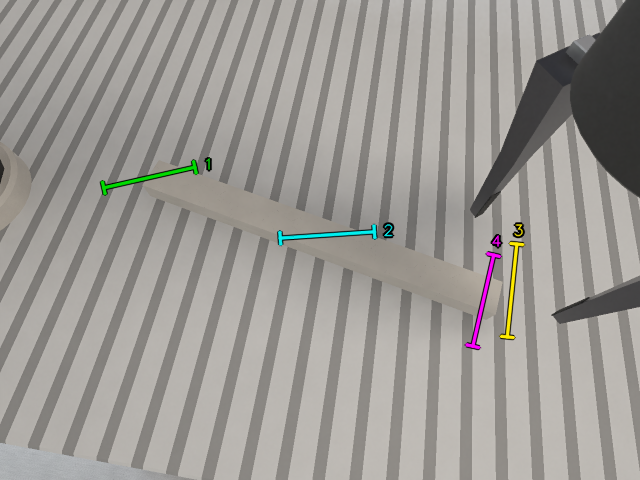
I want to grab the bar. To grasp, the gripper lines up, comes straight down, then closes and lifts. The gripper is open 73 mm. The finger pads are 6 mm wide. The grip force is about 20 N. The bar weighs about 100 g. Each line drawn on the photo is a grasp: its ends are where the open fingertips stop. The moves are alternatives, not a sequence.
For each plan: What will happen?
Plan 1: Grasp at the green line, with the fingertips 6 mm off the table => A finger catches its edge, and pushes it aside.
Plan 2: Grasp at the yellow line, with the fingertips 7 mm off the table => The fingers miss it, and close on air.
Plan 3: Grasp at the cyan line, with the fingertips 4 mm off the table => A finger hits the bar on the way in.
